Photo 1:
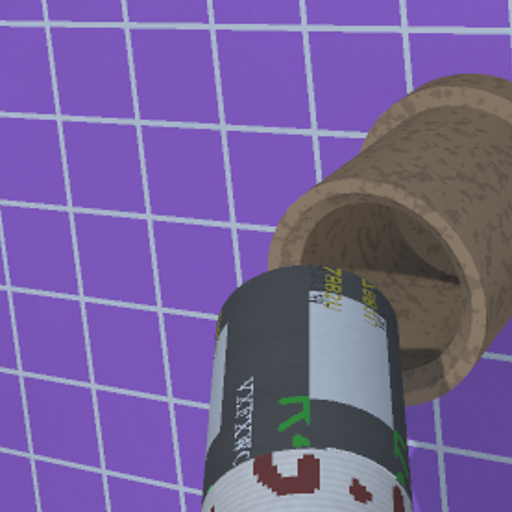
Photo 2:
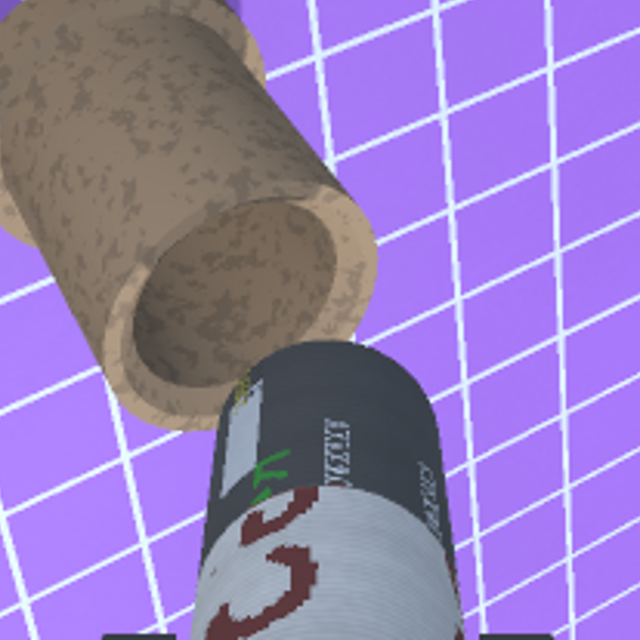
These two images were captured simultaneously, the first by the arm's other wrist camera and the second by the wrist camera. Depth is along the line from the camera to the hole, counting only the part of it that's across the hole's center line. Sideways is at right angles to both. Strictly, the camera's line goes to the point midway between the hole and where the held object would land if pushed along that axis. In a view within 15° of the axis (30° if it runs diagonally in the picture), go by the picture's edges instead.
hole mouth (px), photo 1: (372, 293)
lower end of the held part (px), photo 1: (307, 328)
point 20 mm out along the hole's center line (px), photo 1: (258, 404)
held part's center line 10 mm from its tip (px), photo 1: (307, 432)
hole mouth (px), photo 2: (246, 308)
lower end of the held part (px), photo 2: (327, 442)
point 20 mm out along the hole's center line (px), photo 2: (387, 524)
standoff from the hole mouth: 11 mm
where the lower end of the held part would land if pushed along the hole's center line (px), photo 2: (252, 327)
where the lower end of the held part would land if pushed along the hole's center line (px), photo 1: (367, 272)

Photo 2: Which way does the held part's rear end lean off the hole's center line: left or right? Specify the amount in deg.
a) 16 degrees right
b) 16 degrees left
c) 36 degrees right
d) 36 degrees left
b

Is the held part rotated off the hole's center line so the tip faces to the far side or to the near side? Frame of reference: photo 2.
far side

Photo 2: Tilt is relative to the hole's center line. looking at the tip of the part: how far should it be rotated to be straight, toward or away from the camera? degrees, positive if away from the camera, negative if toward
-28°

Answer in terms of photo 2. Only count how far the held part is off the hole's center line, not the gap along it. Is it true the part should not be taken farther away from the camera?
Yes
